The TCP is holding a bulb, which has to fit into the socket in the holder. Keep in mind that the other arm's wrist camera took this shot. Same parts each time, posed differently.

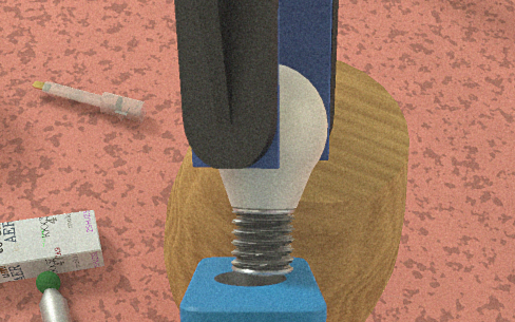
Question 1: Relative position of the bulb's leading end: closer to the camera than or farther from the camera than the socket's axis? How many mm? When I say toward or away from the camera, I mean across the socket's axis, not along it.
Farther, 4.0 mm
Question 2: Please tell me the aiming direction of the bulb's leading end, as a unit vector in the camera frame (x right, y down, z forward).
[-0.02, 0.97, 0.25]

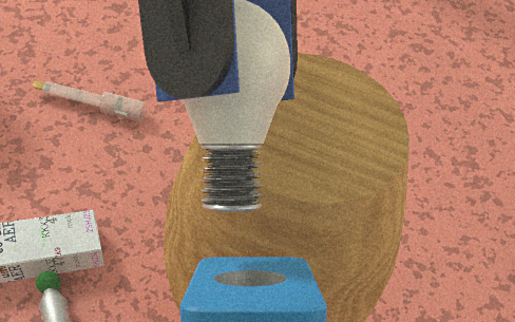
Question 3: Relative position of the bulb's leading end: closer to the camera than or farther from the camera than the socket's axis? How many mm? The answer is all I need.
Farther, 11.7 mm
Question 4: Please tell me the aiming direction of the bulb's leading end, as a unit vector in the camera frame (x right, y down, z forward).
[0.00, 0.96, 0.28]

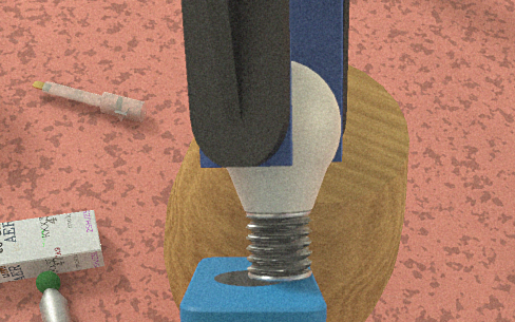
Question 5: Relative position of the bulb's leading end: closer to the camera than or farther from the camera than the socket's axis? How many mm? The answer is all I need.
Closer, 0.9 mm
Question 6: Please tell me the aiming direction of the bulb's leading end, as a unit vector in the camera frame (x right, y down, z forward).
[0.03, 0.96, 0.26]

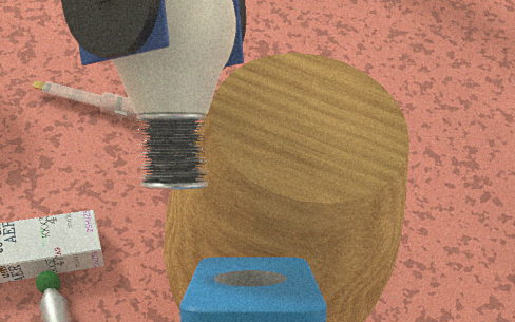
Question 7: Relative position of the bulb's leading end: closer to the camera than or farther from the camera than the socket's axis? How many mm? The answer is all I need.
Closer, 1.0 mm
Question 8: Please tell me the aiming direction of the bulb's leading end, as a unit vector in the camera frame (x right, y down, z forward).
[0.00, 0.96, 0.29]

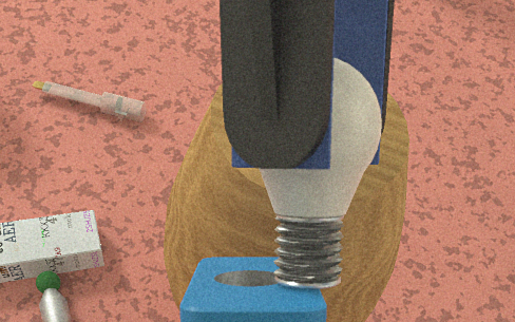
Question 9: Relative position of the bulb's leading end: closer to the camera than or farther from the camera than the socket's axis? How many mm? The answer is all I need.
Closer, 5.7 mm
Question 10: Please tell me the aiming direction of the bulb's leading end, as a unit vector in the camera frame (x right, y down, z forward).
[-0.01, 0.96, 0.29]

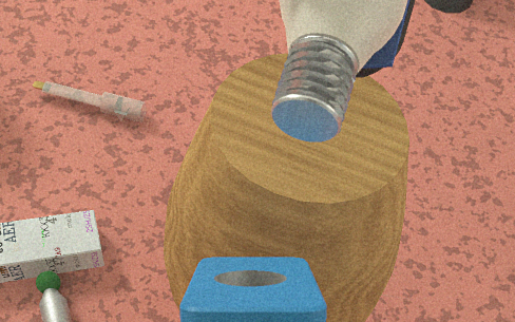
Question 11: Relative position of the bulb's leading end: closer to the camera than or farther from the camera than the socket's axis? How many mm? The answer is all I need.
Closer, 7.2 mm
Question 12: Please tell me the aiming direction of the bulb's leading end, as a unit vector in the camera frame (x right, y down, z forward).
[-0.28, 0.93, -0.25]

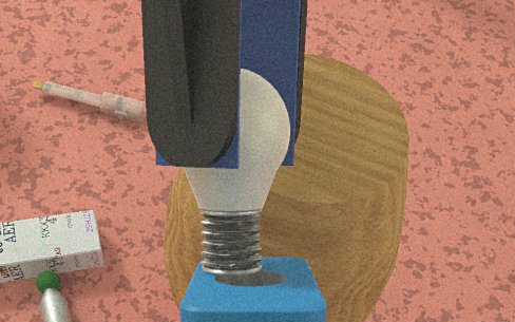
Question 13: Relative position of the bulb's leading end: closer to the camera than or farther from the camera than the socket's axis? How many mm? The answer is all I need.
Farther, 7.6 mm
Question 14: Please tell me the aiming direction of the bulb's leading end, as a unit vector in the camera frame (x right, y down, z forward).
[0.00, 0.96, 0.28]

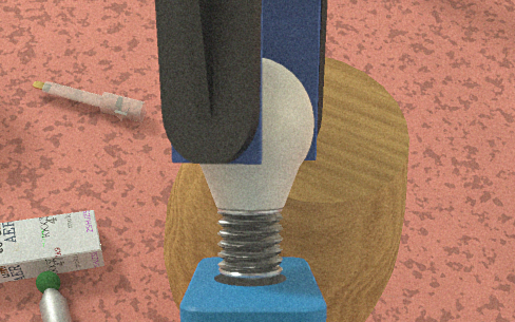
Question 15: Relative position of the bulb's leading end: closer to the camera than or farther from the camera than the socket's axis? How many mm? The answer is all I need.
0.0 mm
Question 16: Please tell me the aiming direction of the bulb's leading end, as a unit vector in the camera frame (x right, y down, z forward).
[0.00, 0.96, 0.28]
